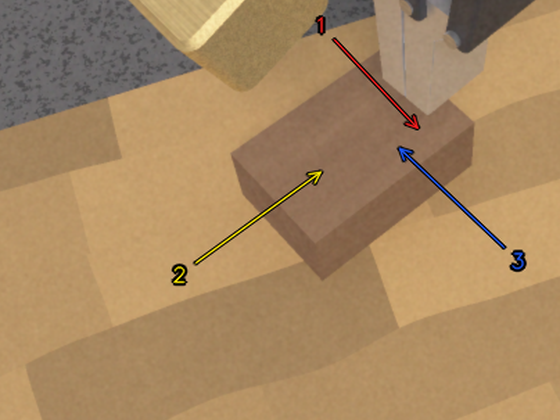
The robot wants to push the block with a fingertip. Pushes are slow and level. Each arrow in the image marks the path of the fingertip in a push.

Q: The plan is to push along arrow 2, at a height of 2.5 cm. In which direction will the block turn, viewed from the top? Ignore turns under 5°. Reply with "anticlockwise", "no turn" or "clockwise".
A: no turn
